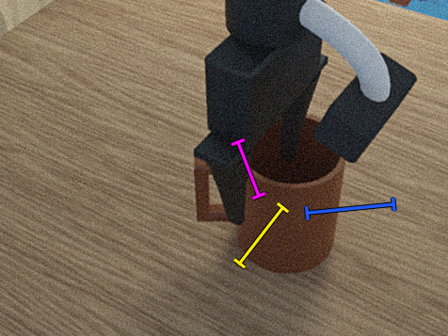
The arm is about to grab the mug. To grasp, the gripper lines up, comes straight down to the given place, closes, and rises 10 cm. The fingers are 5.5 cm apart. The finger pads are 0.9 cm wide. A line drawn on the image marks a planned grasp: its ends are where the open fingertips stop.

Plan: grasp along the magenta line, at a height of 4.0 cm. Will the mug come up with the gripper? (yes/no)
yes
